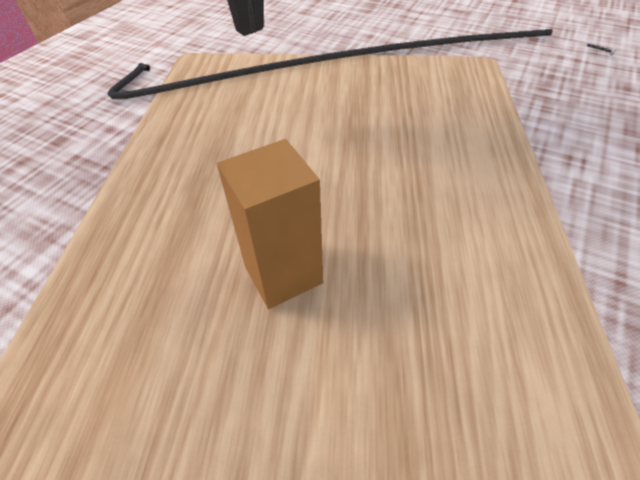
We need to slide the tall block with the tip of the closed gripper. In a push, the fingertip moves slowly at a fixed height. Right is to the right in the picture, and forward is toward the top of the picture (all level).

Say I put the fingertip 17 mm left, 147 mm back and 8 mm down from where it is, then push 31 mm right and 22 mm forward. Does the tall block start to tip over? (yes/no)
yes
